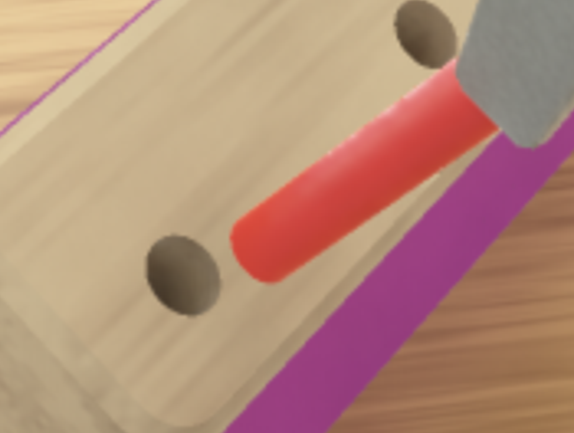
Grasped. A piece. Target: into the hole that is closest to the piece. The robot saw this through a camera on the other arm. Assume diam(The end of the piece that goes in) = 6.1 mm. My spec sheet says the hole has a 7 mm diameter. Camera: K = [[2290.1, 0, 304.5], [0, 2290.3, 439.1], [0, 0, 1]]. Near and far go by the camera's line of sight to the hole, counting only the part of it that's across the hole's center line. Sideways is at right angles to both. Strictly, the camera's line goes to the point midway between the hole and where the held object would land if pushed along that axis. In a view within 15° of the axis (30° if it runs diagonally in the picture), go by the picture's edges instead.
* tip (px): (260, 249)
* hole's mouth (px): (183, 275)
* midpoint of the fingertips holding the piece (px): (549, 79)
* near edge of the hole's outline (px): (155, 295)
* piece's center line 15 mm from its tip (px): (378, 165)
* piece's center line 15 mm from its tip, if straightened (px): (361, 177)
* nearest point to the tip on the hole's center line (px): (213, 253)
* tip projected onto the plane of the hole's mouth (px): (230, 271)
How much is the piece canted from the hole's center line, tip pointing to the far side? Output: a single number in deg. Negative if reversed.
-9
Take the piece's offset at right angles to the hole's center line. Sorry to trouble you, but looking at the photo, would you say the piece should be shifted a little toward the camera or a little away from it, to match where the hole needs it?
toward
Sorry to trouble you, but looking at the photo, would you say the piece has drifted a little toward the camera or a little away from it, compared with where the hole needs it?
away
